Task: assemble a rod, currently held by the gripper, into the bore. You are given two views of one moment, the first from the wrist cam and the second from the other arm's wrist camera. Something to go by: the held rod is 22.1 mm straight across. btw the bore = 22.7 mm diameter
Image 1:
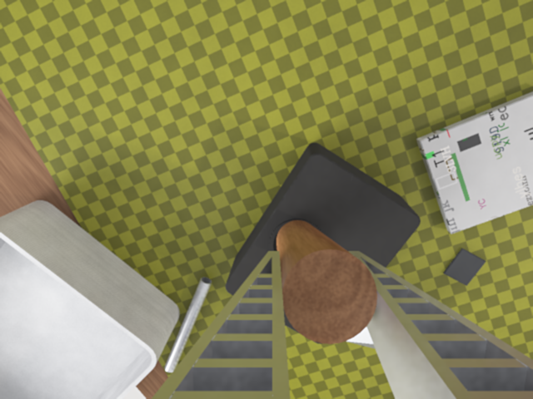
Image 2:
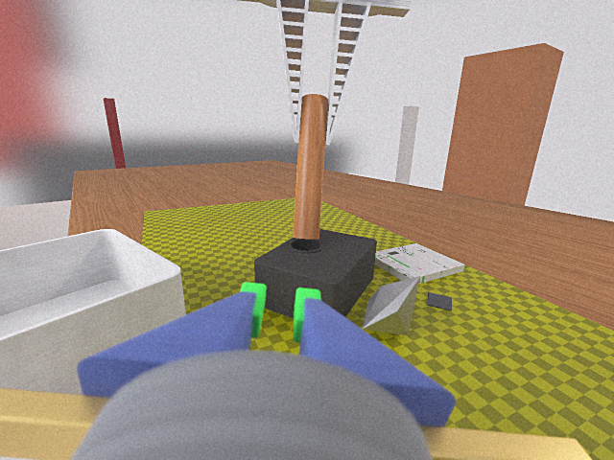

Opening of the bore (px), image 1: (297, 246)
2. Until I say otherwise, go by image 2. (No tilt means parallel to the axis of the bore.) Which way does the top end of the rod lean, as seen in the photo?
Right
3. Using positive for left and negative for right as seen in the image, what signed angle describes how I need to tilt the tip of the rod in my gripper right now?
-2°
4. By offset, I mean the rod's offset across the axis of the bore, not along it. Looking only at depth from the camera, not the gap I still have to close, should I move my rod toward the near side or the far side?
Toward the near side.
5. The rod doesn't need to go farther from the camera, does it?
No, it doesn't.
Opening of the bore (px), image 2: (306, 244)
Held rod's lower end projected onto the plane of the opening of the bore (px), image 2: (305, 242)
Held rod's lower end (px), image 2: (305, 237)
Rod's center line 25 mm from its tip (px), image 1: (301, 247)
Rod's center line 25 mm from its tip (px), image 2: (307, 208)
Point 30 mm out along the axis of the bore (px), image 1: (297, 272)
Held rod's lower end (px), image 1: (297, 241)
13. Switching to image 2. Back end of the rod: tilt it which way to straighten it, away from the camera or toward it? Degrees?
Toward the camera, 16°
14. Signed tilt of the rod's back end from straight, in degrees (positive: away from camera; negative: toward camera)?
+16°
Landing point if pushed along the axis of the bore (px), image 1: (297, 238)
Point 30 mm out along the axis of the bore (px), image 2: (306, 209)
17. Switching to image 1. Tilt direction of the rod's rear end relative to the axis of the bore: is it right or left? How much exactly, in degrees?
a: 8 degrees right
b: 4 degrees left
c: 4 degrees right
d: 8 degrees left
c
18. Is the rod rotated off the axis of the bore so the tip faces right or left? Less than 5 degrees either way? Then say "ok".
ok
